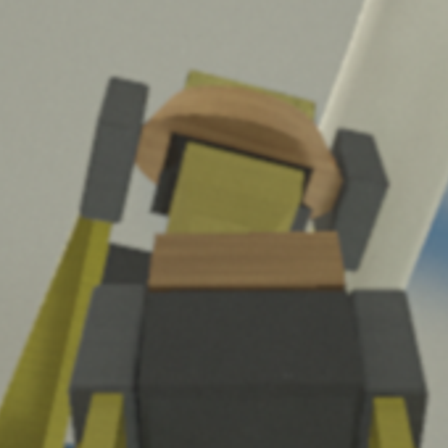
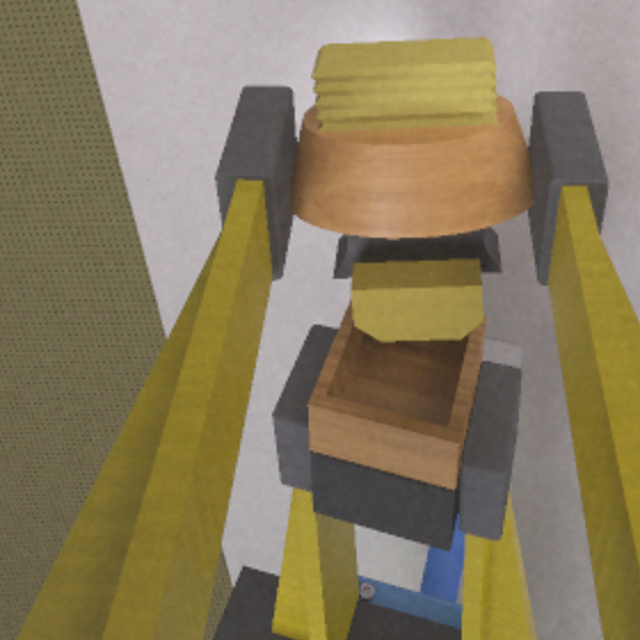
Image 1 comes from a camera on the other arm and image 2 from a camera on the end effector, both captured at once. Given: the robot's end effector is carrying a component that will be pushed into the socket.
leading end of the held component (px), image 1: [223, 253]
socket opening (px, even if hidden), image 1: [245, 304]
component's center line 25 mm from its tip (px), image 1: [235, 182]
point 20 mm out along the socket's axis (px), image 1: [243, 242]
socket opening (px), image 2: [402, 357]
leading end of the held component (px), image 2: [421, 310]
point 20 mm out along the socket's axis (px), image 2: [404, 293]
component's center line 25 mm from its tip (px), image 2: [414, 212]
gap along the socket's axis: 17.3 mm
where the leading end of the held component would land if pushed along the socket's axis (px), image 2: [418, 366]
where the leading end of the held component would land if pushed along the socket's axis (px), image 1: [223, 308]
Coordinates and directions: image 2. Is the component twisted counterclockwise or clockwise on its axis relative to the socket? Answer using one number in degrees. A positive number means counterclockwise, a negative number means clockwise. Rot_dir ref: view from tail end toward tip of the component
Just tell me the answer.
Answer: 14
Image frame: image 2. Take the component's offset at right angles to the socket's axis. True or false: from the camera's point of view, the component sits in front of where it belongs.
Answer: True
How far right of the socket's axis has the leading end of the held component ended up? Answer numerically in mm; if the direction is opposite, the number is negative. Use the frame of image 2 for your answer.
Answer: 3.6
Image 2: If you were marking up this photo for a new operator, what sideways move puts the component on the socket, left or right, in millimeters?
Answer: Left, 3.6 mm
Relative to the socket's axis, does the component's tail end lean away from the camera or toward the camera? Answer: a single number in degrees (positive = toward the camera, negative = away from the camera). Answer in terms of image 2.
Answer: -5
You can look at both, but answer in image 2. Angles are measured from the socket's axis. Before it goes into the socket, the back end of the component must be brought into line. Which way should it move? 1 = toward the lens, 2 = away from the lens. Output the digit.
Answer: 1
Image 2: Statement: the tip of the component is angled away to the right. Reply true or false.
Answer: true
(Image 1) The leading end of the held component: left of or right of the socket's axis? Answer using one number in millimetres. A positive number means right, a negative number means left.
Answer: -4.0
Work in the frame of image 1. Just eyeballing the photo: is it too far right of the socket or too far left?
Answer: It's too far left.
